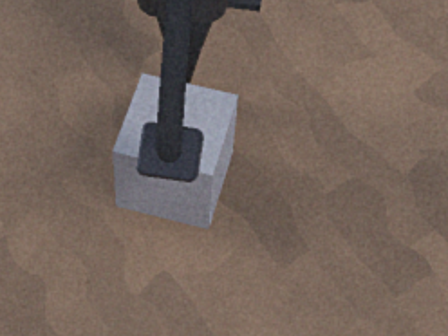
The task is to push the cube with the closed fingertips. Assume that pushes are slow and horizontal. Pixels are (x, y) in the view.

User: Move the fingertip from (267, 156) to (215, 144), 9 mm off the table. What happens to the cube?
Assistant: It slides, and turns counterclockwise by about 25° (seen from above).
